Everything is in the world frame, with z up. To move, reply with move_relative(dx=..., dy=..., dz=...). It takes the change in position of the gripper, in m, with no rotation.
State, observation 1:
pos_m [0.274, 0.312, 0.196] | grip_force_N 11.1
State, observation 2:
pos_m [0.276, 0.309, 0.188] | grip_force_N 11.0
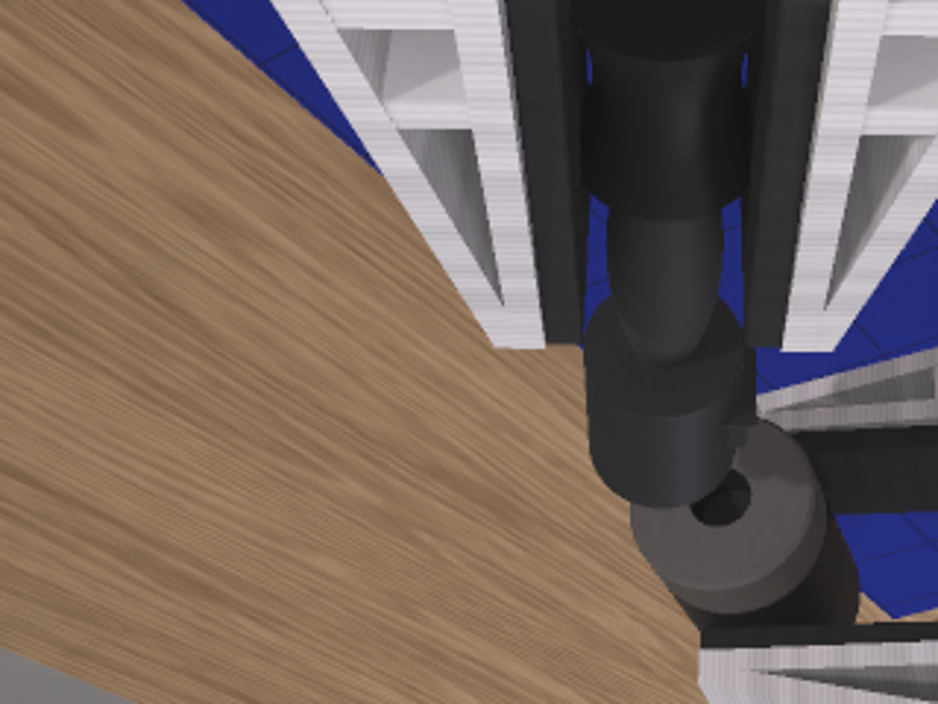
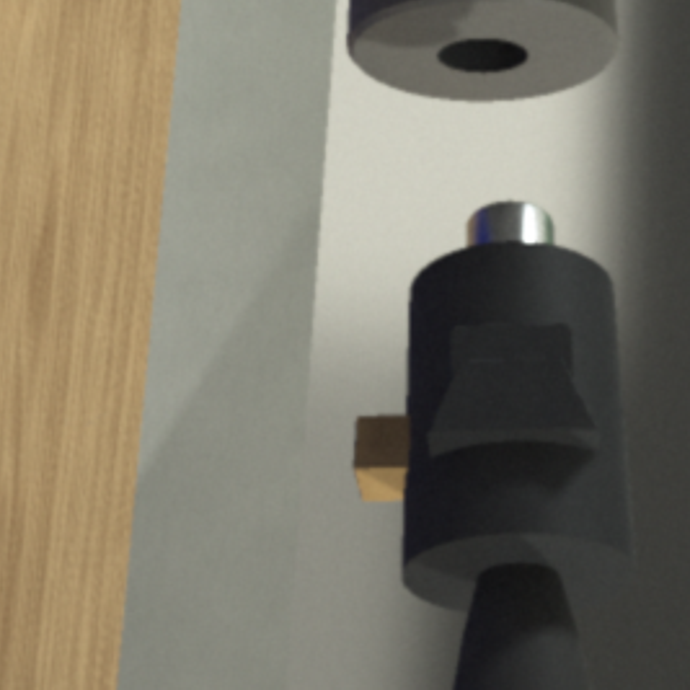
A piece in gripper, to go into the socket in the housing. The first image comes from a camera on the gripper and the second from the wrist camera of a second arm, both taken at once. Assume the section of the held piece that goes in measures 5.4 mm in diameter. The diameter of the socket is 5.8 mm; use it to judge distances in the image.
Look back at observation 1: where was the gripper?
[0.274, 0.312, 0.196]
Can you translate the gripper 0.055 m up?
move_relative(dx=0.000, dy=0.000, dz=0.055)
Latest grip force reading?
11.0 N
